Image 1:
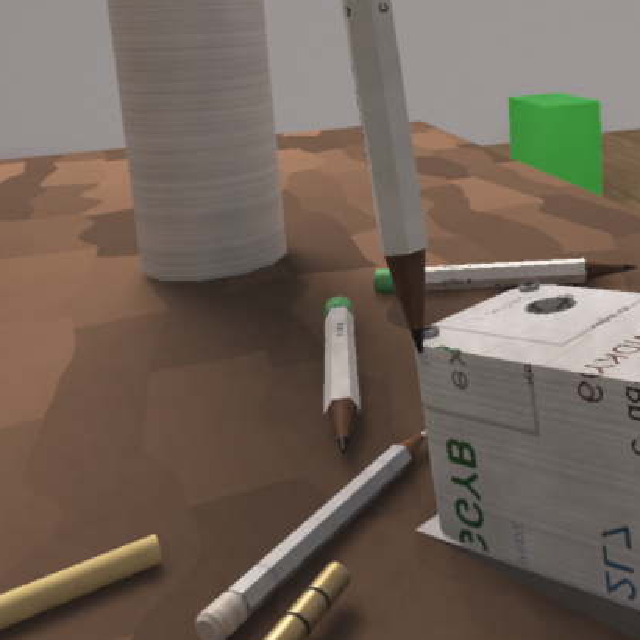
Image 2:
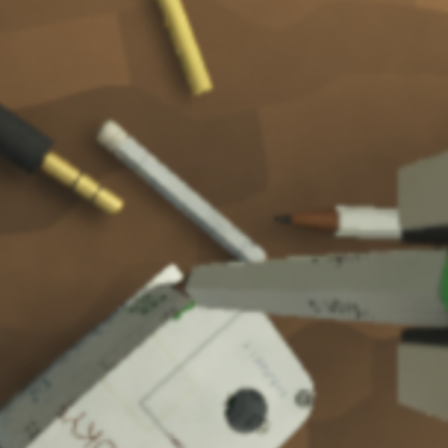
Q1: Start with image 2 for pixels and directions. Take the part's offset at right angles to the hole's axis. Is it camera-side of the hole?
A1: Yes.
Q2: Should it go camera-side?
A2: No.
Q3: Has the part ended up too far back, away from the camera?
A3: No
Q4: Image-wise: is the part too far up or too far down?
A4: Too far up
